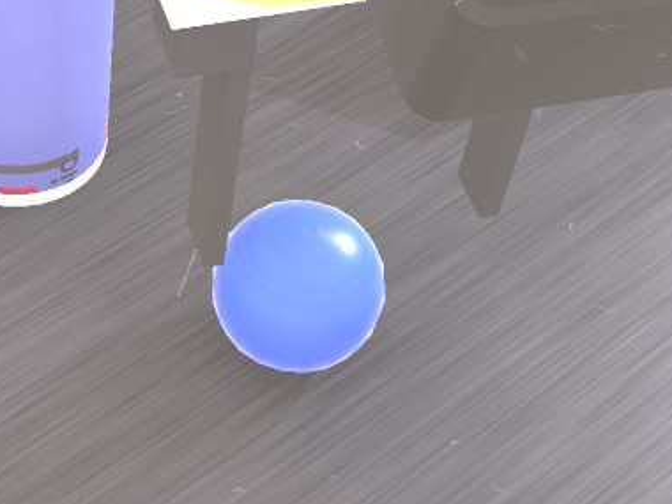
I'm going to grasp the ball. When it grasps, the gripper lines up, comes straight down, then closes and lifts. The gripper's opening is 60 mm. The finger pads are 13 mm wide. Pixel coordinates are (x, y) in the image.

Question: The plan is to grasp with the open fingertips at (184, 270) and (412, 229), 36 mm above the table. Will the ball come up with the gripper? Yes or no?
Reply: No
